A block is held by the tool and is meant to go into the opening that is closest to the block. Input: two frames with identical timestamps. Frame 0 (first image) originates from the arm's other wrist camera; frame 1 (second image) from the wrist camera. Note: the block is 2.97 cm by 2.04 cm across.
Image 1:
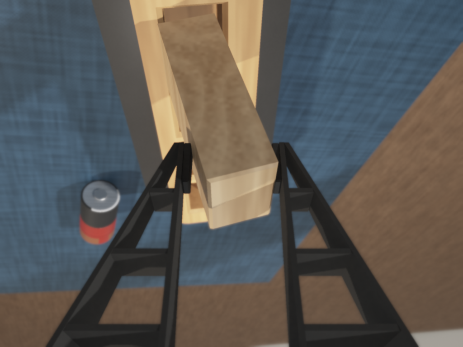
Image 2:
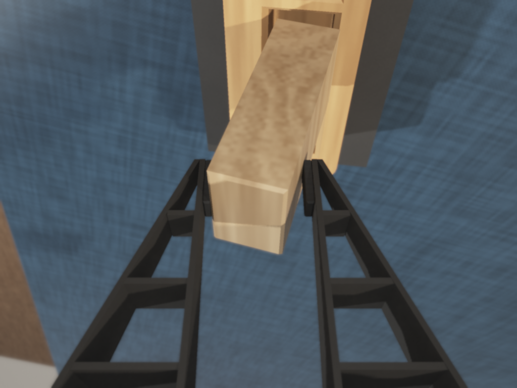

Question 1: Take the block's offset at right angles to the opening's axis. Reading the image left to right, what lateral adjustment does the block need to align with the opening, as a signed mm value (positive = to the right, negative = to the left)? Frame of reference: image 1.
+2.7 mm
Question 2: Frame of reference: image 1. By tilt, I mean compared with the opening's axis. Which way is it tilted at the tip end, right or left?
left
